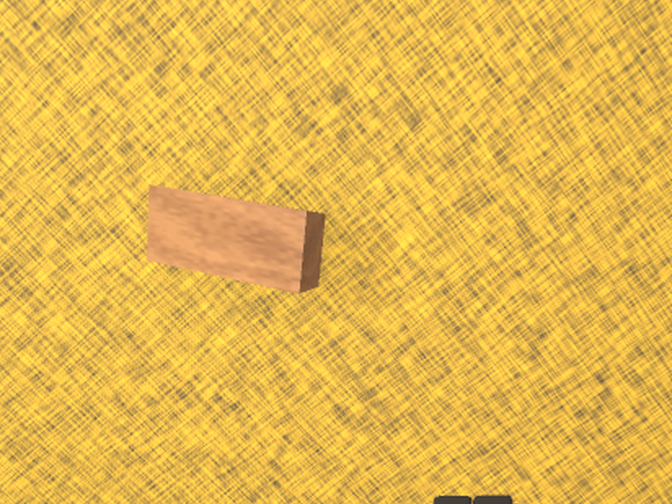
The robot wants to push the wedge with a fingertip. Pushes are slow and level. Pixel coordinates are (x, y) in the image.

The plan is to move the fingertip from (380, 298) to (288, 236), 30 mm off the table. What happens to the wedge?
It slides, and turns counterclockwise by about 10° (seen from above).
